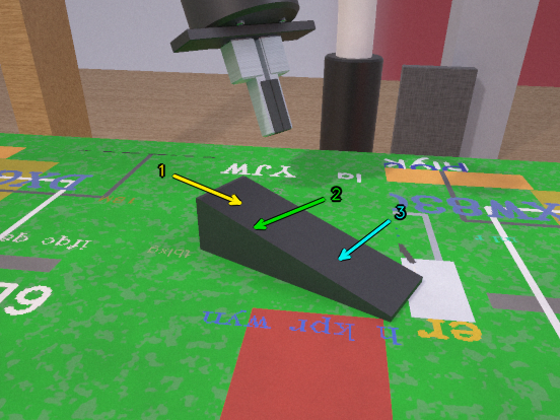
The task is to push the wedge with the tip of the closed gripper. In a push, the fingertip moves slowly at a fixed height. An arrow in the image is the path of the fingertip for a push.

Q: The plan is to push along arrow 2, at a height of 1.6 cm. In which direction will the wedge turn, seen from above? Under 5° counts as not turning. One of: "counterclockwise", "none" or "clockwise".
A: counterclockwise
